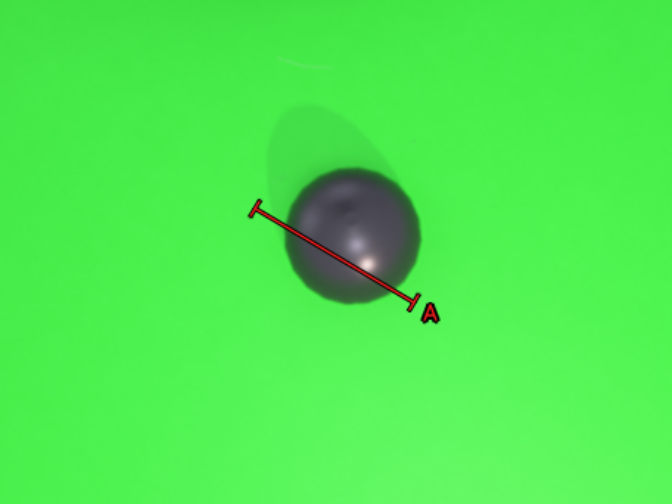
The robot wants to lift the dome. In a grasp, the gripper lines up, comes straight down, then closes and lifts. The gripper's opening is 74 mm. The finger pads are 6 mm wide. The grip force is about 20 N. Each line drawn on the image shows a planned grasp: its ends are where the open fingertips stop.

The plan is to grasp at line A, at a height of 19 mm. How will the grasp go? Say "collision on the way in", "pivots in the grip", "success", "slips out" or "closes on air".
slips out
